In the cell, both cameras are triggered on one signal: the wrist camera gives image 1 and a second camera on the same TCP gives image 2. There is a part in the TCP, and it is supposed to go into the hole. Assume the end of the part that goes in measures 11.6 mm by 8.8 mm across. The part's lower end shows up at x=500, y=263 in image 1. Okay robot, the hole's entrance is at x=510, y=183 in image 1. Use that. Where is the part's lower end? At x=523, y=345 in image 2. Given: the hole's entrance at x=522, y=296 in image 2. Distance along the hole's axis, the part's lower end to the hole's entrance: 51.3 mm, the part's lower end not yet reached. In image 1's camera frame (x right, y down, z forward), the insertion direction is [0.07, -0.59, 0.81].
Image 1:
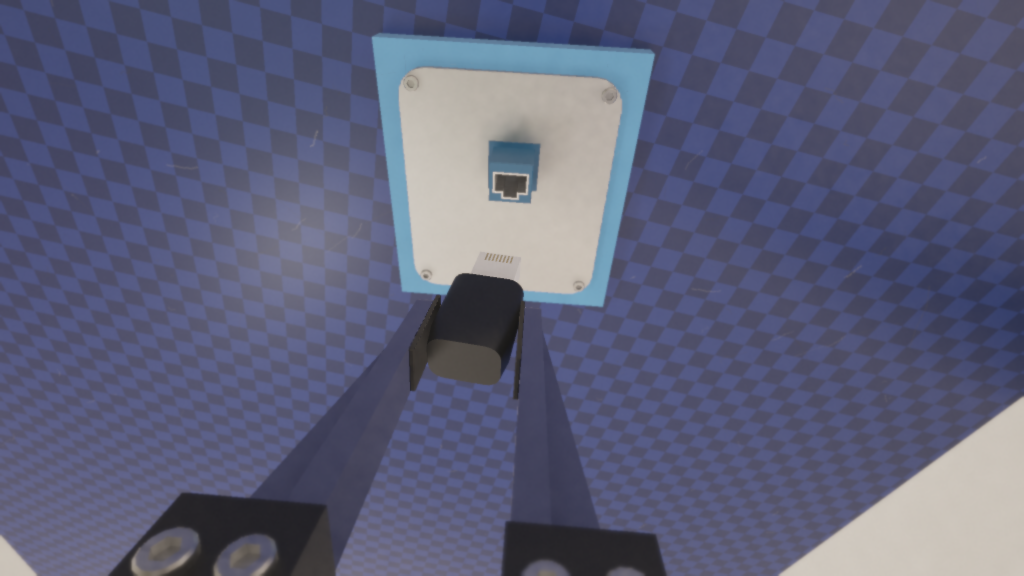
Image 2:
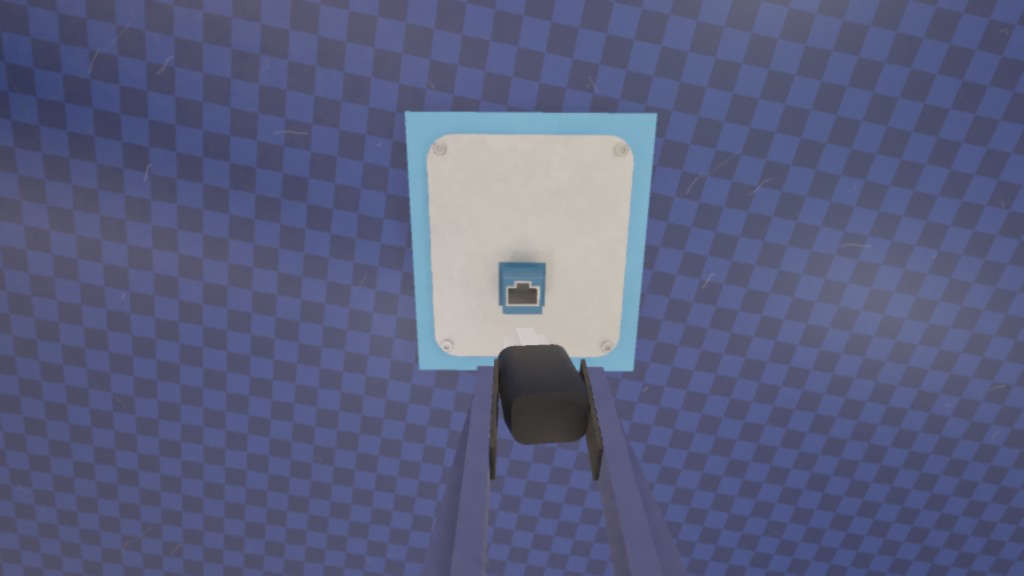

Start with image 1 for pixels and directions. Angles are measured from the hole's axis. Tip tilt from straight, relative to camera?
2° toward the camera.
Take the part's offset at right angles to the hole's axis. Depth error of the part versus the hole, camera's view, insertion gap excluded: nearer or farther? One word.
farther
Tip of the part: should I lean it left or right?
Left.
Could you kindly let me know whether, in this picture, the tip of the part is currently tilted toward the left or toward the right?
The tip is tilted toward the right.
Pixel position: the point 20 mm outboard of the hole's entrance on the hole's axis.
x=506, y=207
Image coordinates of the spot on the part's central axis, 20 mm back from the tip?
x=484, y=307
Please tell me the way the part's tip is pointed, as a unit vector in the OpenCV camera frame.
[0.18, -0.59, 0.79]
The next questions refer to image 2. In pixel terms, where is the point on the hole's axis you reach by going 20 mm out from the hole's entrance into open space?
x=523, y=313
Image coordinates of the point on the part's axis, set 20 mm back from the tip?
x=535, y=376
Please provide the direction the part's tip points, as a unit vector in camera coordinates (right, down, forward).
[-0.12, -0.27, 0.95]
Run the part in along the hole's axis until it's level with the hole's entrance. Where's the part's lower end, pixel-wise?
x=521, y=292
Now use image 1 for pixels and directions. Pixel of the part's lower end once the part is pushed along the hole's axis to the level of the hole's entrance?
x=512, y=188
